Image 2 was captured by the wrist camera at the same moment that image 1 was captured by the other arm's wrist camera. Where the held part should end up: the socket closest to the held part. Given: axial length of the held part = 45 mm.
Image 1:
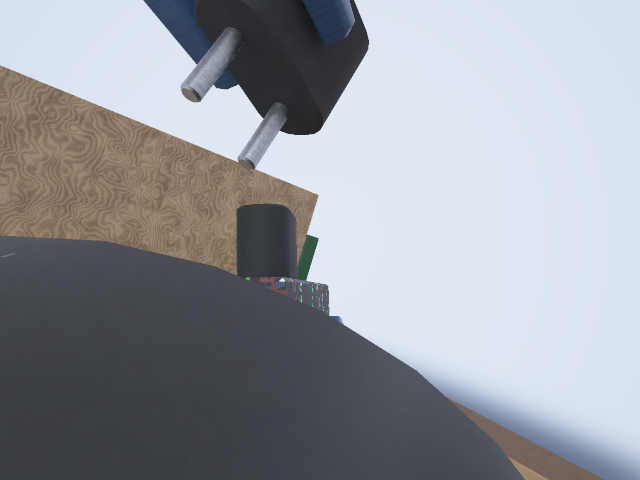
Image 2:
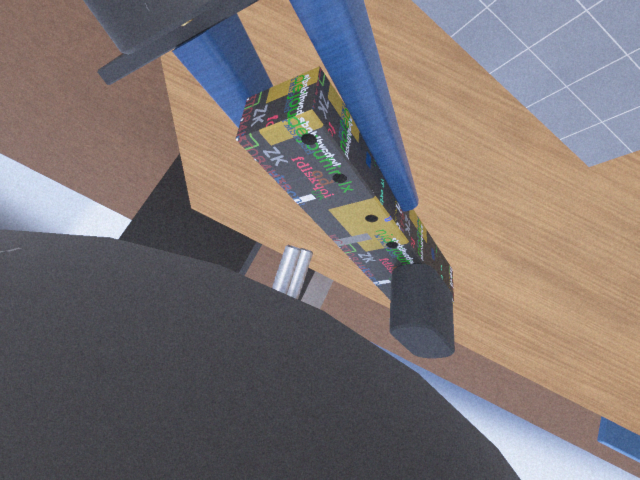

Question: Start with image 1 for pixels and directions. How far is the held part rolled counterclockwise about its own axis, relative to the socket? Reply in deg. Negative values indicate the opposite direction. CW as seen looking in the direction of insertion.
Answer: -29
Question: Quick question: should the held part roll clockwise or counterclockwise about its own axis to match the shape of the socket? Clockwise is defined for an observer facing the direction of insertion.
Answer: Counterclockwise
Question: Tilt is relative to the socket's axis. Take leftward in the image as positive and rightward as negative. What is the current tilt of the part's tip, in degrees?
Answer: 31°
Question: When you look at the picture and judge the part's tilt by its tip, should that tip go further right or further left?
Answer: The tip should go further right.
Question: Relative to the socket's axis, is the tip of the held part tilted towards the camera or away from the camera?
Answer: Towards
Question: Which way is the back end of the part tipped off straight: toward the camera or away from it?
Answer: The back end is tipped away from the camera.
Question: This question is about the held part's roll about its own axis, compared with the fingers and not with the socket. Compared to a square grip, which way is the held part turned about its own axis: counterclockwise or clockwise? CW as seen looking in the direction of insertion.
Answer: Counterclockwise
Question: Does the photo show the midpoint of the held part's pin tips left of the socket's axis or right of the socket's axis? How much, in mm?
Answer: 5.9 mm right
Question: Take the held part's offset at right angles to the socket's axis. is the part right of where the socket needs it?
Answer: yes
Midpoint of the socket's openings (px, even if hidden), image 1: (188, 282)
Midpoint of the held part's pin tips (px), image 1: (219, 132)
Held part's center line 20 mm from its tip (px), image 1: (267, 64)
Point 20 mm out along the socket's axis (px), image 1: (188, 178)
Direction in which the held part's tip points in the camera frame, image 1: [-0.44, 0.82, -0.37]
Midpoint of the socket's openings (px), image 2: (325, 159)
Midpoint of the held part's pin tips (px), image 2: (301, 248)
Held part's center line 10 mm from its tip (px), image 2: (289, 281)
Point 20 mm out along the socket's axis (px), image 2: (317, 212)
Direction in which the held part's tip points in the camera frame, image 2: [0.31, -0.95, 0.01]
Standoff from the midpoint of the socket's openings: 29.6 mm
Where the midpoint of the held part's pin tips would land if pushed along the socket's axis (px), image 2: (313, 168)
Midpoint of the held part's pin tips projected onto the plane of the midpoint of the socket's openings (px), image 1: (219, 281)
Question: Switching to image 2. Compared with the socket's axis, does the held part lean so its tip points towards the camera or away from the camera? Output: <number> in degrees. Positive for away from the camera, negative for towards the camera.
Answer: -31
